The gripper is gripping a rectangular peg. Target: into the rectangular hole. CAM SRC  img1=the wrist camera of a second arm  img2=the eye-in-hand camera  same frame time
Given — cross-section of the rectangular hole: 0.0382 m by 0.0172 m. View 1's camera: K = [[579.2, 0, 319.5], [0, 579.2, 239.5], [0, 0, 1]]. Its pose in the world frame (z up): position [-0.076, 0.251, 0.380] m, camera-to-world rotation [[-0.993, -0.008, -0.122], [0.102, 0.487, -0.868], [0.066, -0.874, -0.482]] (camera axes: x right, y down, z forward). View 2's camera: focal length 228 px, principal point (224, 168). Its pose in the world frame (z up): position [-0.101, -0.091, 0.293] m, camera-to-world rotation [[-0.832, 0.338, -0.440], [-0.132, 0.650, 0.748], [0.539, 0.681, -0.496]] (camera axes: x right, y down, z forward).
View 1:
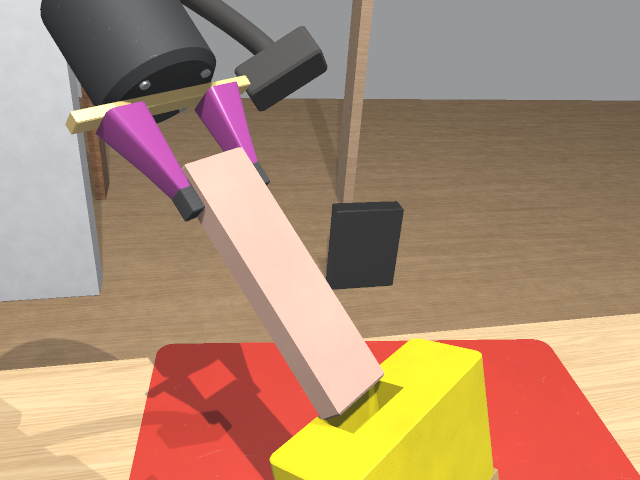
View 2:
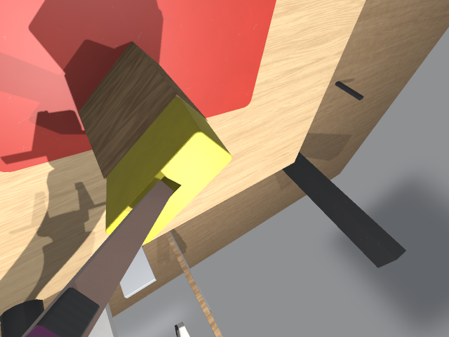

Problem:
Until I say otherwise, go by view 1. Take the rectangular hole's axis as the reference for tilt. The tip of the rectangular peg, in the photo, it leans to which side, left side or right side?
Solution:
right
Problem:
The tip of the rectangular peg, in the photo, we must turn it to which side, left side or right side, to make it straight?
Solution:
left
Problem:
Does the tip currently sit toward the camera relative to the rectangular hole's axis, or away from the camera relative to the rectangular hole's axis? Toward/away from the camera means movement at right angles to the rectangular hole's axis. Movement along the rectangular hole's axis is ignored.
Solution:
away
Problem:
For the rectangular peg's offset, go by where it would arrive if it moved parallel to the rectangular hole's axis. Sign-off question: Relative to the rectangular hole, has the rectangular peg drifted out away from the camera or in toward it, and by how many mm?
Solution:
Out away from the camera, 1.4 mm
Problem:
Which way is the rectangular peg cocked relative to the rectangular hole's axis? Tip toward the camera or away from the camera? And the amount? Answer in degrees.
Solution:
21° toward
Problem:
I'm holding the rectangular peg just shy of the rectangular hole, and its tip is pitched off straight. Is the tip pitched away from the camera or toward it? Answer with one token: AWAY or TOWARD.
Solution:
TOWARD
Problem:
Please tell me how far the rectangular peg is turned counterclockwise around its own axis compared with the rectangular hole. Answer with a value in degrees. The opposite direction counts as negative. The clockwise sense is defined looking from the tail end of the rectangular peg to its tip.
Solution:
0
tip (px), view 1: (355, 397)
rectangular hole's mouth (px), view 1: (364, 404)
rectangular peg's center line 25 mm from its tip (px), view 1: (325, 350)
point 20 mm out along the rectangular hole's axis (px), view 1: (357, 365)
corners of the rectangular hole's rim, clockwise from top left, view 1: (322, 422), (373, 378), (404, 387), (353, 433)
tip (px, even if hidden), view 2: (153, 199)
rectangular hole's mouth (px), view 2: (157, 197)
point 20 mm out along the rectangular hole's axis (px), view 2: (161, 216)
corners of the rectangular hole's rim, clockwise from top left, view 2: (164, 176), (181, 185), (151, 216), (132, 210)
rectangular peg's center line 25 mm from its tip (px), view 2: (141, 215)
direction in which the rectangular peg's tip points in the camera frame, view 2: [0.01, -0.29, 0.96]
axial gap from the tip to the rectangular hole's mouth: 3.1 mm
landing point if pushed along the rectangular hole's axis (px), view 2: (152, 197)
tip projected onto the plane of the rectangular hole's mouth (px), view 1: (356, 403)
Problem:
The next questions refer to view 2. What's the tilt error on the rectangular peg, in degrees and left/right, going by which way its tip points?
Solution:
21° right
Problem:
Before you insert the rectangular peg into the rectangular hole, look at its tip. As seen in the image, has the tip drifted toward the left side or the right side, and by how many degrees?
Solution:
The right side, 21 degrees
